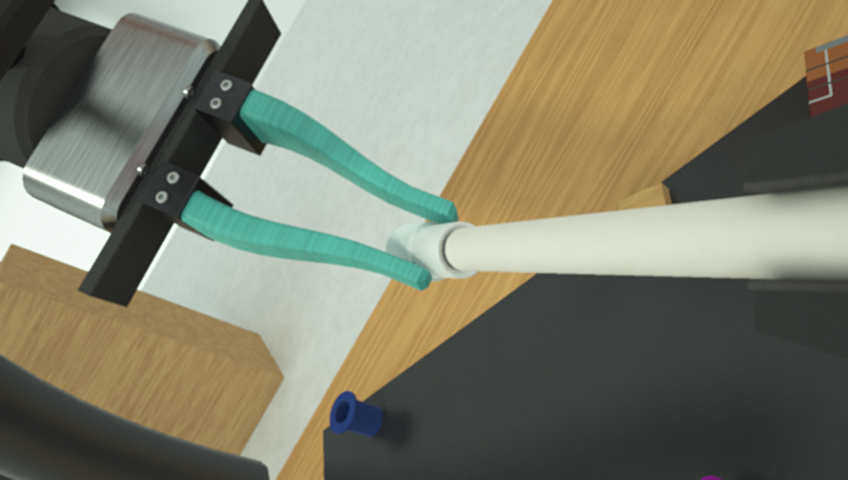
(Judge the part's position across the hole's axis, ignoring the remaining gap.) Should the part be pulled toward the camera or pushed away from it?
pushed
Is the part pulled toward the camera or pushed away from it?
pulled
